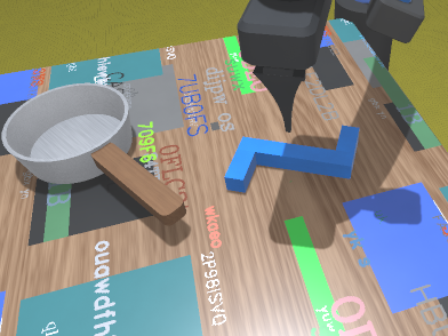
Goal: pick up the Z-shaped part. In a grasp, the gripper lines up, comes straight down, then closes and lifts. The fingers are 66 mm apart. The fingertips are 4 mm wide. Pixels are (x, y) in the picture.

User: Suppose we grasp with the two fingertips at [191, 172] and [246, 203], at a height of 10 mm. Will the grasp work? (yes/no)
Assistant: no
